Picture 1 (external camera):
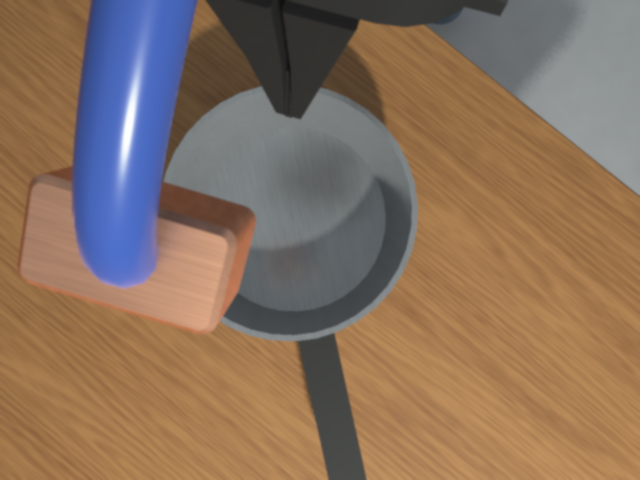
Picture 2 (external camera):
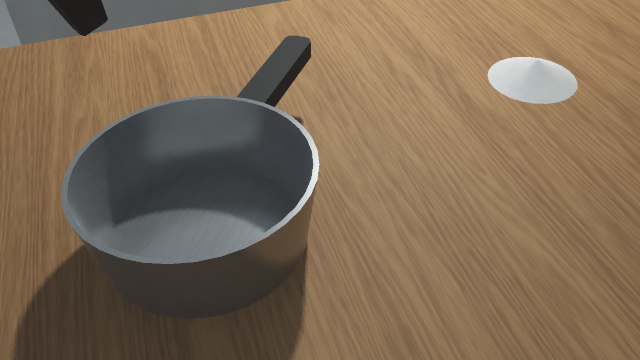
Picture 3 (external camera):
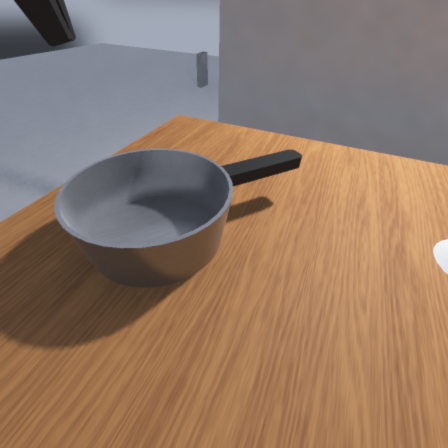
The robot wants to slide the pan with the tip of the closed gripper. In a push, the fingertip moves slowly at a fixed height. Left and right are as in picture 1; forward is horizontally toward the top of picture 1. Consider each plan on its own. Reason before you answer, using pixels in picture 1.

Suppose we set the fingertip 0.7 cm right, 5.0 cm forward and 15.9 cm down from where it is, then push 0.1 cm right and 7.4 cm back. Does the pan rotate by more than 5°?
Center of mass: (293, 224)
Path: (314, 96) to (315, 203)
Looking along the push, its line passes 1.4 cm left of the center of mass.
Pushing on the left turns it clockwise.
Answer: Yes

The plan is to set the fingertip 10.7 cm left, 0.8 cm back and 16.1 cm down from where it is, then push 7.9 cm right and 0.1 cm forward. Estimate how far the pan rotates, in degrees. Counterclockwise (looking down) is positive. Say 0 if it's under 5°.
Center of mass: (293, 224)
Path: (148, 180) to (263, 178)
Looking along the push, its line passes 3.4 cm left of the center of mass.
Pushing on the left turns it clockwise.
Answer: -22

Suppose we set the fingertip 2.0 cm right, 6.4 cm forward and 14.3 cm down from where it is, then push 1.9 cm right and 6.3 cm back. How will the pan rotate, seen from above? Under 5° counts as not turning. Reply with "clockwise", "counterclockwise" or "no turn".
Center of mass: (293, 224)
Path: (333, 68) to (363, 163)
Looking along the push, its line passes 5.5 cm left of the center of mass.
Pushing on the left turns it clockwise.
Answer: clockwise

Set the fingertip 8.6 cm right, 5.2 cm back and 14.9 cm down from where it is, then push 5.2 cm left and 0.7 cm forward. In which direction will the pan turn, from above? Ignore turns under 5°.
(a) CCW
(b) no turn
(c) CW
Center of mass: (293, 224)
Path: (432, 244) to (354, 233)
The line of the push goes through the center of mass.
That leaves almost no lever to turn it.
Answer: b
